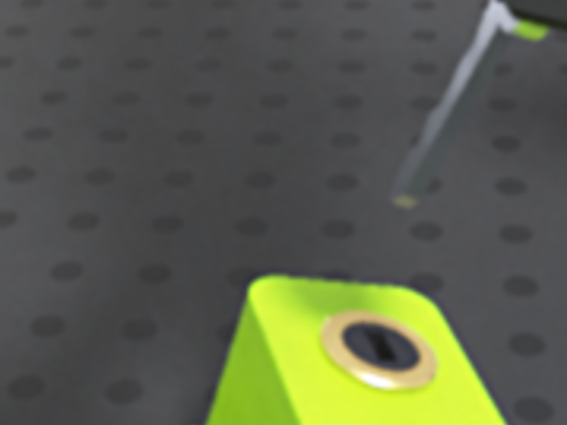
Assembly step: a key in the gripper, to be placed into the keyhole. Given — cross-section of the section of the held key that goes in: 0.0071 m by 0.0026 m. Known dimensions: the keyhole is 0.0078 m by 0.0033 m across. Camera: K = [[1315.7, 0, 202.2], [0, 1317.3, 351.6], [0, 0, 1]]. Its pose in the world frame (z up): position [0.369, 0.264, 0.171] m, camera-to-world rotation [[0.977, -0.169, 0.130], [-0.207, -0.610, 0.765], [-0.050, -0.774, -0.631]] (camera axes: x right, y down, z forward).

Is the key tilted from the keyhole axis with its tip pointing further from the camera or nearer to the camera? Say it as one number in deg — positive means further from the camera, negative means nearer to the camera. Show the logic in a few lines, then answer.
If it were straight, the key would be seen about 64° from end-on
It's seen about 62° from end-on
Its back end leans 64 - 62 = 2° nearer to the camera, so its tip points further from the camera
=> 2

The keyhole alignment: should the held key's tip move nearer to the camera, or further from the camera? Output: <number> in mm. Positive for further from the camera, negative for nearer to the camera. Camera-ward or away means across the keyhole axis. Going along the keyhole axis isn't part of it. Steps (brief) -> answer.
Tip at x=400, y=201, keyhole at x=380, y=346
Gap along the axis ≈ 27.7 mm
Pushed straight in, it lands at x=341, y=355
Its miss has a component of 23.0 px nearer to the camera
Scale that way ≈ 3.44 px/mm
Offset = 23.0 / 3.44 = 6.7 mm
=> 6.7

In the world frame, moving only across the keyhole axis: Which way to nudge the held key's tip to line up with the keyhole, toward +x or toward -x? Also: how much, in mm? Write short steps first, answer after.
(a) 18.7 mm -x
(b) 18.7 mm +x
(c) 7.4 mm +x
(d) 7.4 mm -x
Move to the right ≈ 5.1 mm, along [0.83, -0.50, -0.26]
Move further from the camera ≈ 6.7 mm, along [0.48, 0.87, -0.15]
x: 5.1 × 0.83 + 6.7 × 0.48 = 7.4 mm
=> c

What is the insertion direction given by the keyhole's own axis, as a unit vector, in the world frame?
[-0.29, 0.00, -0.96]

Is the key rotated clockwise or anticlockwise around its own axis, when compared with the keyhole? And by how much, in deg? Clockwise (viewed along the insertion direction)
Unclear from this view: probably between 24° clockwise and 6° anticlockwise. I'd look again from closer, or from another side.

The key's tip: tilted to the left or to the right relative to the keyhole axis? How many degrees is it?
8° left

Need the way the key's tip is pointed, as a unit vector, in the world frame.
[-0.38, 0.10, -0.92]

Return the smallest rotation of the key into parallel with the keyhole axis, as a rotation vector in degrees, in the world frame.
[-5, -5, 2]

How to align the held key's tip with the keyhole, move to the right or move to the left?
Right

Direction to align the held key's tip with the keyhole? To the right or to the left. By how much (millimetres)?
5.1 mm right

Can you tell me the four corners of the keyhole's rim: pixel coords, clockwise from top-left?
x=363, y=330, x=382, y=332, x=398, y=362, x=379, y=361

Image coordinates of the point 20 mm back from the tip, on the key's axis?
x=466, y=82

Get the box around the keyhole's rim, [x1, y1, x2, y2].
[363, 330, 398, 362]

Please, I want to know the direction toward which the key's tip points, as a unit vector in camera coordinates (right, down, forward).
[-0.35, 0.72, 0.60]

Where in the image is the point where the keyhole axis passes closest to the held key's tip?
x=441, y=195
